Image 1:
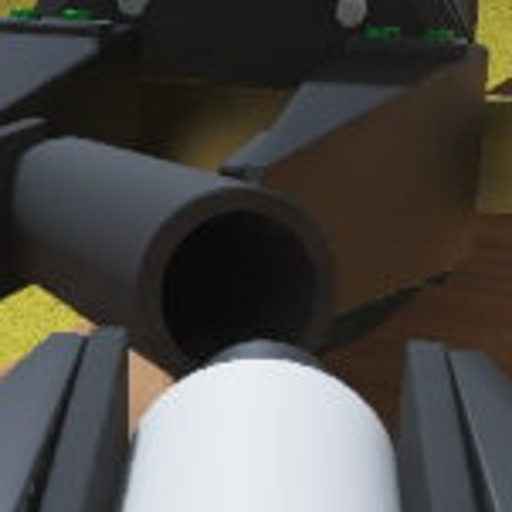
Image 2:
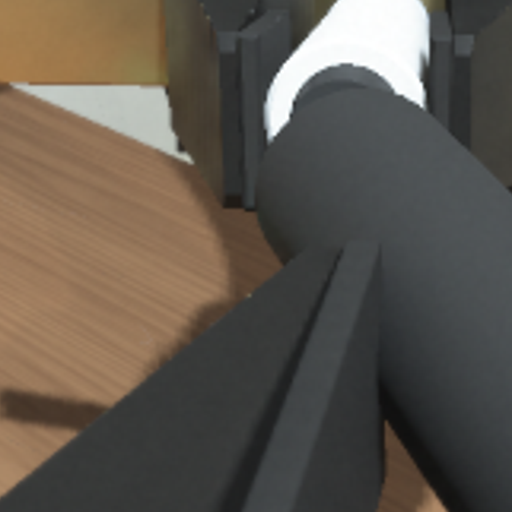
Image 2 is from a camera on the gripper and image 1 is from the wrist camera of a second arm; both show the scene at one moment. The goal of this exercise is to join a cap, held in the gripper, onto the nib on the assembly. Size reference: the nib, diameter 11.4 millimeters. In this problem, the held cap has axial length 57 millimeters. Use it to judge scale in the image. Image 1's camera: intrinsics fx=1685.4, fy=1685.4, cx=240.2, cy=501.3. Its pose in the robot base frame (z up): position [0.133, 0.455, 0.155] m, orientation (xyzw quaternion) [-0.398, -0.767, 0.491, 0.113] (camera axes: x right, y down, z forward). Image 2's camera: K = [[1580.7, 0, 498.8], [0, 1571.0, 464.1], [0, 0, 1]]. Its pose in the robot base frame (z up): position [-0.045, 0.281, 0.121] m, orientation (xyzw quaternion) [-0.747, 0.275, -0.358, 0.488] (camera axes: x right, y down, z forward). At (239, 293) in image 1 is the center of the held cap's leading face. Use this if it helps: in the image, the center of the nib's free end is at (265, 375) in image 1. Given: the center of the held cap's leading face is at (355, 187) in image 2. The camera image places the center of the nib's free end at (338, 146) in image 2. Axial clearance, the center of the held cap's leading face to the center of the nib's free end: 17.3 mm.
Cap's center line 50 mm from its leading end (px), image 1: (86, 223)
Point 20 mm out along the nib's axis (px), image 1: (270, 274)
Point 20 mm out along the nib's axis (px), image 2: (324, 184)
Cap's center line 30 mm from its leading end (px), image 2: (496, 356)
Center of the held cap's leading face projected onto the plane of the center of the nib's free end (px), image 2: (364, 154)
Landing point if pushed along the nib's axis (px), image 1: (231, 383)
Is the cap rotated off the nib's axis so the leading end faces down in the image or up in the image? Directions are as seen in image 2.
Up
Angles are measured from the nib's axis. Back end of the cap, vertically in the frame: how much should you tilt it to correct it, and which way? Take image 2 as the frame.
12°, up
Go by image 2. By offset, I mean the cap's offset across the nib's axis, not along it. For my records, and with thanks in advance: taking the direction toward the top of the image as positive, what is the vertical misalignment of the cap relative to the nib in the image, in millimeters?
-0.7 mm
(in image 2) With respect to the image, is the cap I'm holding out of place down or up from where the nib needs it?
down
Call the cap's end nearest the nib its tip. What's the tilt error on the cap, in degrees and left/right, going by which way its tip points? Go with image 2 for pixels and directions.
20° left
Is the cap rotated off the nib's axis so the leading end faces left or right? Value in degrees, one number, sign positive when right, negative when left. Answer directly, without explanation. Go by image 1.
20
